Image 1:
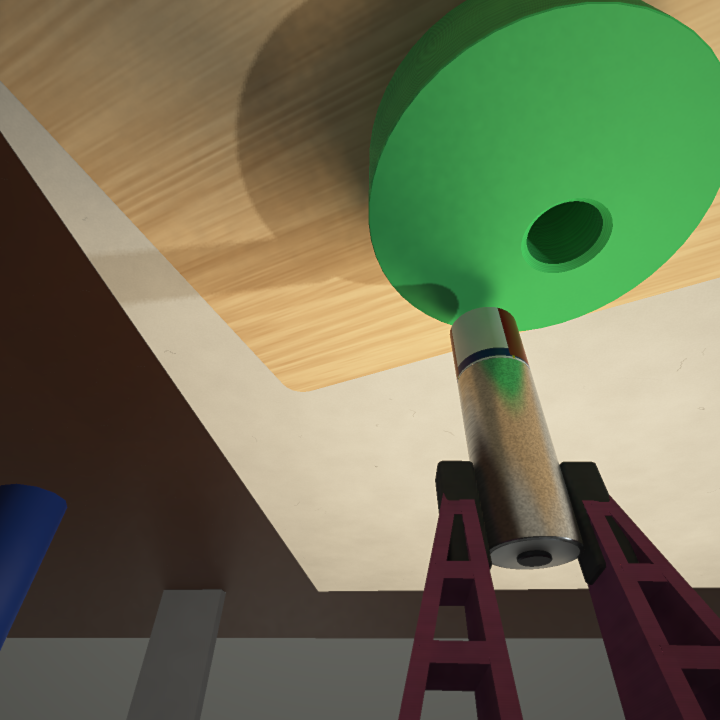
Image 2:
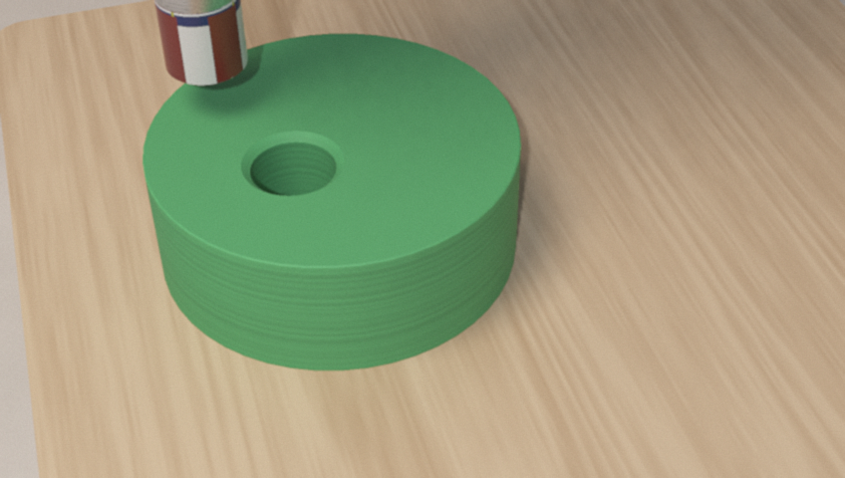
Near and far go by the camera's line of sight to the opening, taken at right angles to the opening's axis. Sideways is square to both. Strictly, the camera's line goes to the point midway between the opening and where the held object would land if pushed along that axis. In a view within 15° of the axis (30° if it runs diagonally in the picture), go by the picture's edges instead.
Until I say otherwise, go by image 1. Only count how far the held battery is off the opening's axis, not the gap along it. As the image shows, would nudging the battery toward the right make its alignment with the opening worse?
No

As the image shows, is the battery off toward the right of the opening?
No

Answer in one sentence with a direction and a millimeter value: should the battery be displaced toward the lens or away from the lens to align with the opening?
It should be displaced 12.7 mm toward the lens.

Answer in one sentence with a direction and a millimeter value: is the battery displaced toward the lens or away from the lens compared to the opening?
It is displaced 12.7 mm away from the lens.

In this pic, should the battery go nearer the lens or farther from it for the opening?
Nearer
